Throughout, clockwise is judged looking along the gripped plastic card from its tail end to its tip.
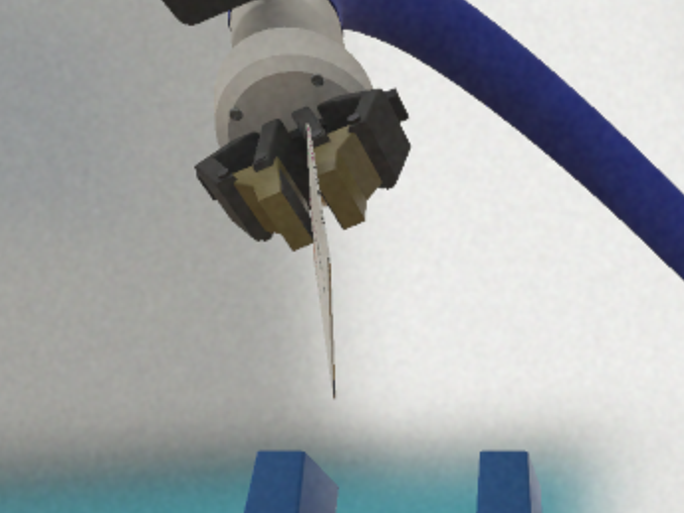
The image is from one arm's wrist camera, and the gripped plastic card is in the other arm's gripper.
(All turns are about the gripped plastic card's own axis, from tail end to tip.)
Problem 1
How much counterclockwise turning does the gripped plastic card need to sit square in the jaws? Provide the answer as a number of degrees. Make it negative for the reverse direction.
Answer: -27
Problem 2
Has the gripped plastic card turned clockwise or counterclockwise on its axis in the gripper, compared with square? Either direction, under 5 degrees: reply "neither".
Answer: Counterclockwise
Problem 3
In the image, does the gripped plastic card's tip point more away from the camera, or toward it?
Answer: Toward
